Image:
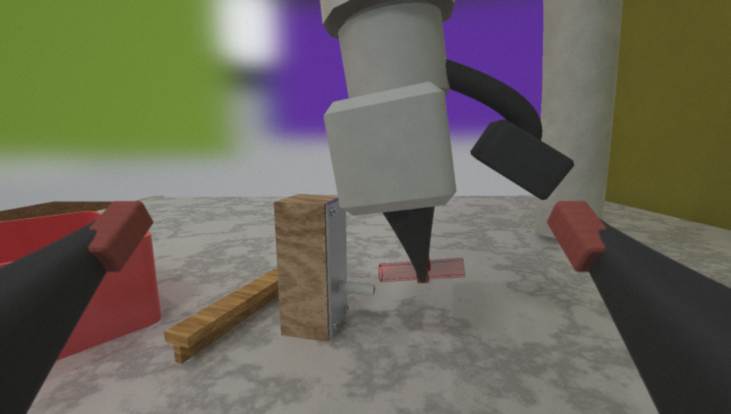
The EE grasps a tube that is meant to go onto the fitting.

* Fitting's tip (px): (374, 289)
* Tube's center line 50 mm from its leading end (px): (458, 267)
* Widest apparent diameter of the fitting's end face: 10 px
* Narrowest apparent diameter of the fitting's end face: 2 px
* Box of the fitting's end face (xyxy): [373, 284, 375, 295]
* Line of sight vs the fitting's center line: 79 degrees
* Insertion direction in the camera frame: [-0.97, -0.04, 0.24]
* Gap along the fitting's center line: 2.6 mm
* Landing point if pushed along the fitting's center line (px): (376, 272)
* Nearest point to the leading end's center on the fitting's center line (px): (378, 290)
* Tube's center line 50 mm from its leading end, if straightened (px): (458, 279)
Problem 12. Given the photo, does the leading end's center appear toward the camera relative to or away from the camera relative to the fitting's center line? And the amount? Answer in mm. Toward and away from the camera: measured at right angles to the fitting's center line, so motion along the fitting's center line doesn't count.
Hard to tell from this view: somewhere between 3.0 mm toward and 11.0 mm away. A closer look or another angle would help.
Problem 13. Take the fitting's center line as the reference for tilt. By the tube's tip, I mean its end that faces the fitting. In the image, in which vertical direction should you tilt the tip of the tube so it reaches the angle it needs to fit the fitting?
Up
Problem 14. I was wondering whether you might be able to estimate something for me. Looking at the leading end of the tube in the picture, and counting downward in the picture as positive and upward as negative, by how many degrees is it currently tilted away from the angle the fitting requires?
+8°
